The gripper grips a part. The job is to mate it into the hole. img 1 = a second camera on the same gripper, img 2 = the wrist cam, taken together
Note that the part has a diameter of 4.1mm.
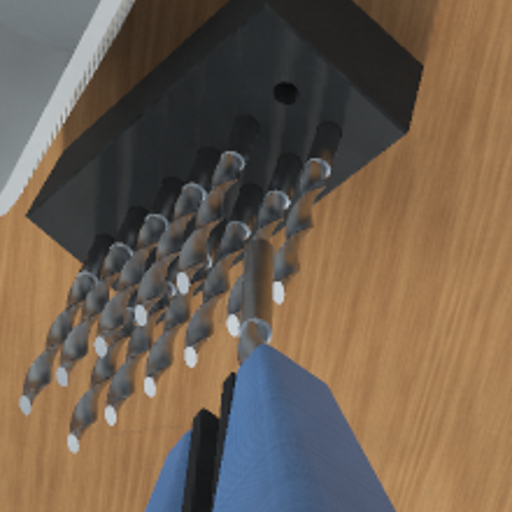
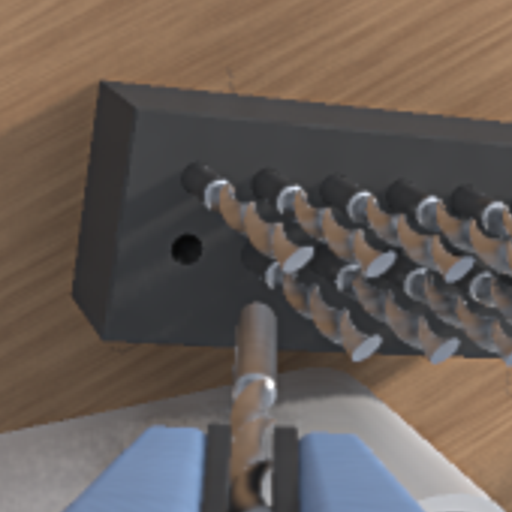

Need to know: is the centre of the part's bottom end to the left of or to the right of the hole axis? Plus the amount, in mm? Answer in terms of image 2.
left, 3 mm
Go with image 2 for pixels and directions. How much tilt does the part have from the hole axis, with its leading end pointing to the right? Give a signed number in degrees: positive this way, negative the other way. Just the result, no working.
18
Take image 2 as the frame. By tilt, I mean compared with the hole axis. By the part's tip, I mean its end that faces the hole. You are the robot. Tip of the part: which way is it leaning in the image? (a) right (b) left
a
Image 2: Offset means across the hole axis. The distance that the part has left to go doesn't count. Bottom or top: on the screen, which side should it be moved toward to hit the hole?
bottom
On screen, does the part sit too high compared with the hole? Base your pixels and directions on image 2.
Yes
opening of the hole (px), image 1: (286, 93)
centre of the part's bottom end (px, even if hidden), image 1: (259, 251)
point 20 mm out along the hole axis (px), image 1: (258, 165)
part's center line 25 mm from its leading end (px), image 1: (255, 339)
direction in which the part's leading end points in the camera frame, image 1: [0.01, -0.25, 0.97]
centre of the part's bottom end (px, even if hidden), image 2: (256, 320)
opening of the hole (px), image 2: (186, 249)
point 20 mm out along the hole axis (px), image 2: (231, 293)
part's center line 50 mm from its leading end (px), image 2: (249, 507)
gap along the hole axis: 41 mm
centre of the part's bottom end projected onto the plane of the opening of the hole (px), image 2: (160, 226)
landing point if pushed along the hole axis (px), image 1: (315, 91)
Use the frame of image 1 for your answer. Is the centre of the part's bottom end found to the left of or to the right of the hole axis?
right
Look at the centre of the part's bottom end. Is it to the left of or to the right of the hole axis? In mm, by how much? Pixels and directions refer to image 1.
right, 4 mm
